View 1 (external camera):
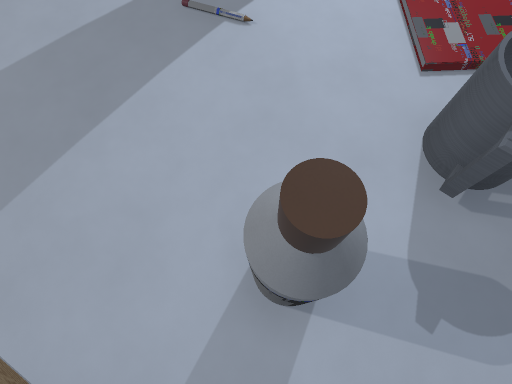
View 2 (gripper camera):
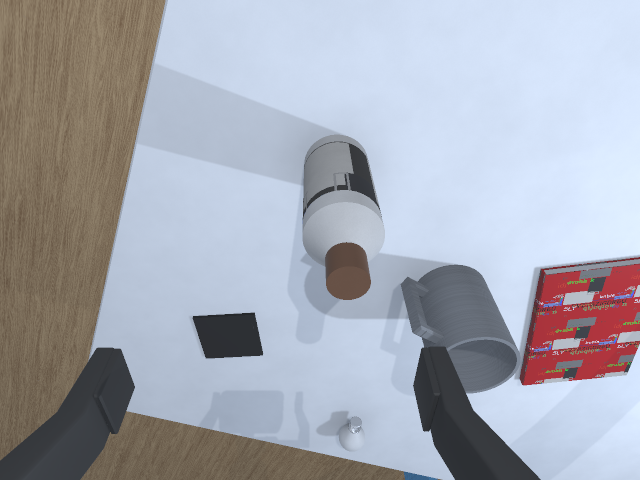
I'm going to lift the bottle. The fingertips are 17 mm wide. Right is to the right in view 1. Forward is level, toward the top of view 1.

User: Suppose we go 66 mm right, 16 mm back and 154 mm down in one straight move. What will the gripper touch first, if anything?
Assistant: The bottle
